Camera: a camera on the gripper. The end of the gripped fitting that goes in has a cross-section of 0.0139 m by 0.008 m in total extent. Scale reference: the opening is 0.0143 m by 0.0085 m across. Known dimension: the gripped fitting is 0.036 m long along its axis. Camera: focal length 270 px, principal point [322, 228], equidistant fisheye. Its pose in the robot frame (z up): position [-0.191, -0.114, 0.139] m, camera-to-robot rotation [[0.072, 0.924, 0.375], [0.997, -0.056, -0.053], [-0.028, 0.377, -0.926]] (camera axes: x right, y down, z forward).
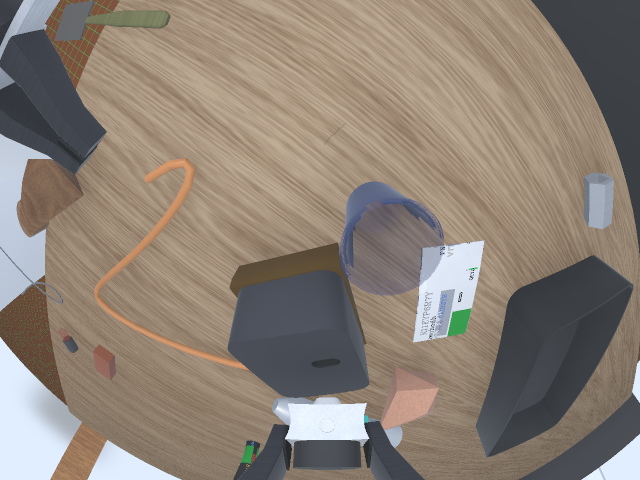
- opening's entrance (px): [325, 363]
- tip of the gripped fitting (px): [327, 399]
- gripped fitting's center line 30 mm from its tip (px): [327, 457]
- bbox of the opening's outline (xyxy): [312, 359, 339, 367]
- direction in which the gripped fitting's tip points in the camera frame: [0.01, -0.59, 0.81]
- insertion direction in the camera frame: [-0.04, -0.59, 0.81]
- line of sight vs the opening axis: 65°
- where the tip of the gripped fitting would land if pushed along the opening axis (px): [325, 364]
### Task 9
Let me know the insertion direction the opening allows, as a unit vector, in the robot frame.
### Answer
[-0.24, -0.05, -0.97]
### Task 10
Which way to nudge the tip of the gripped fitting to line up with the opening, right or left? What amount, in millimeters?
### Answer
right, 0.2 mm
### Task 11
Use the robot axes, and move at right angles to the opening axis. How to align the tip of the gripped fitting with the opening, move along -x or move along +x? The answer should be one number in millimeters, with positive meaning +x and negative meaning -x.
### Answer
-1.6
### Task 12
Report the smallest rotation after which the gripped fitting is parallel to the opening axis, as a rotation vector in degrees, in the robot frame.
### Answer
[-3, 0, 1]
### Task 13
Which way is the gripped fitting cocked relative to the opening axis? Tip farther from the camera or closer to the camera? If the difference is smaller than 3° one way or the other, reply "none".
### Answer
none
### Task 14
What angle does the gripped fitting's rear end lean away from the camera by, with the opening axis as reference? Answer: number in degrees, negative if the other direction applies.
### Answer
0
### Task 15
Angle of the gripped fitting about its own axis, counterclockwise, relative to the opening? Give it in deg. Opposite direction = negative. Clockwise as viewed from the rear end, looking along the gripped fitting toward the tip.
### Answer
-15
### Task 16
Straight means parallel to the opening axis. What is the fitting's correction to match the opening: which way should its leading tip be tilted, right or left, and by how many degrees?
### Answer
Left, 3 degrees
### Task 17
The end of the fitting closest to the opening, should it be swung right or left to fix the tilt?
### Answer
It should be swung left.
